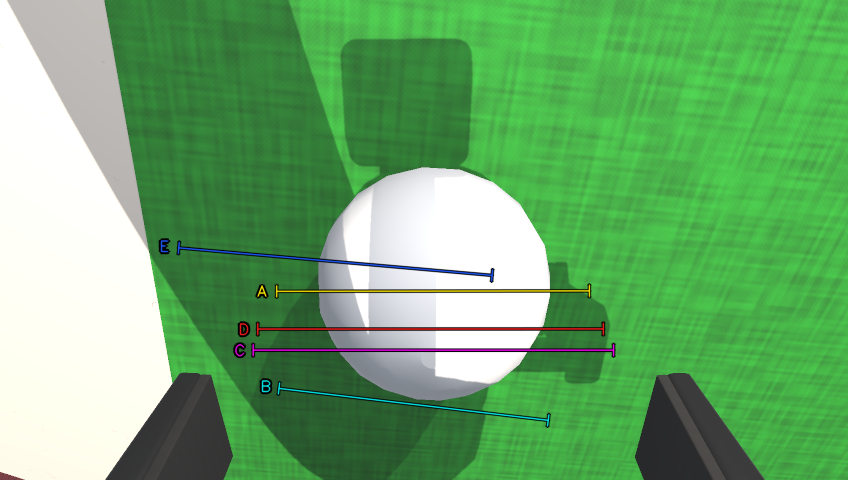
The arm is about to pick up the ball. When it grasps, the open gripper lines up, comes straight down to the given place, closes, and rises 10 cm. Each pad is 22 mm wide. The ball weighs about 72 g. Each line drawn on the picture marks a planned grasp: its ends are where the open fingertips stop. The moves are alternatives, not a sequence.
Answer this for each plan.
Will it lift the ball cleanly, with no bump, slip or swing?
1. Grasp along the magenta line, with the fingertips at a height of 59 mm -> No
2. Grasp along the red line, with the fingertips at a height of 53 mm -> No
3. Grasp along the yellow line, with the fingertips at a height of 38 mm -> Yes
